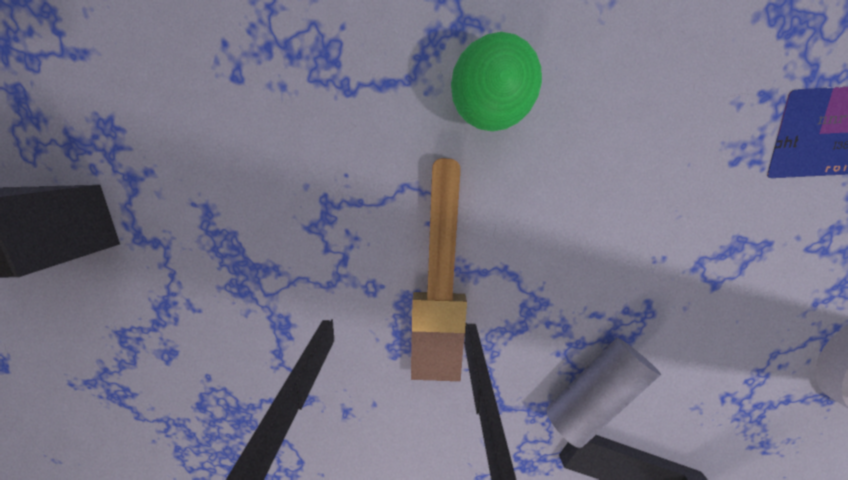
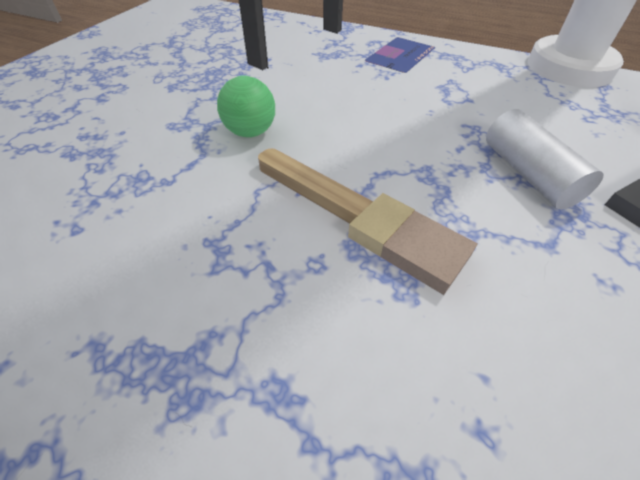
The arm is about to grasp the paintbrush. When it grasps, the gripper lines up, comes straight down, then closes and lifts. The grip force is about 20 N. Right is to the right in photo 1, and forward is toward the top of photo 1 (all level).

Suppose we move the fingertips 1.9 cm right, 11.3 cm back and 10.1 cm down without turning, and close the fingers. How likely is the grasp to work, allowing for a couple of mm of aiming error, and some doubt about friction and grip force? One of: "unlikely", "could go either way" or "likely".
could go either way
